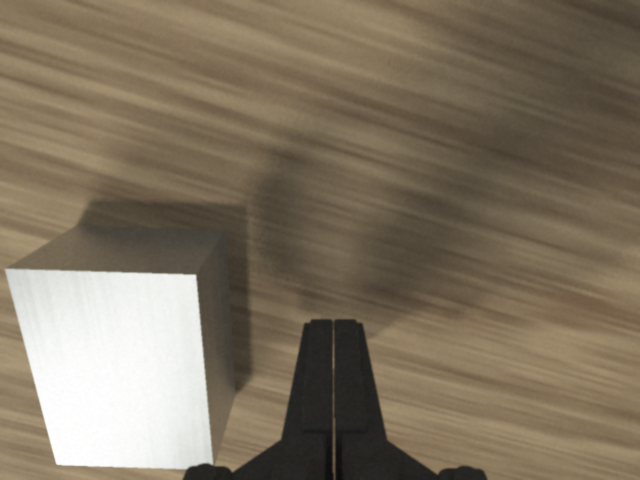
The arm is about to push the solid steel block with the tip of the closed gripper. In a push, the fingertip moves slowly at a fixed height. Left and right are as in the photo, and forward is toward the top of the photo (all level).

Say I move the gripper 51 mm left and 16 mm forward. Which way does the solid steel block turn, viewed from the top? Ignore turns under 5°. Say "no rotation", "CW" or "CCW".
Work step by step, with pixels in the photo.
The push goes from (333, 355) to (146, 304).
In the photo, it goes mostly left.
The center of mass is at (143, 344). Projected to the push's height, it's at (139, 349).
The push's line passes above the center of mass.
Pushing left, above the center of mass, turns it counterclockwise.
Answer: CCW

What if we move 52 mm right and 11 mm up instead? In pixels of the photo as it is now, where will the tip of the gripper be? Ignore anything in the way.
(535, 384)

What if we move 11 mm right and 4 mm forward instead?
(373, 343)

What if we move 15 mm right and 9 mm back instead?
(385, 383)

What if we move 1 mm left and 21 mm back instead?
(329, 413)

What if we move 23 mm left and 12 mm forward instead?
(250, 316)
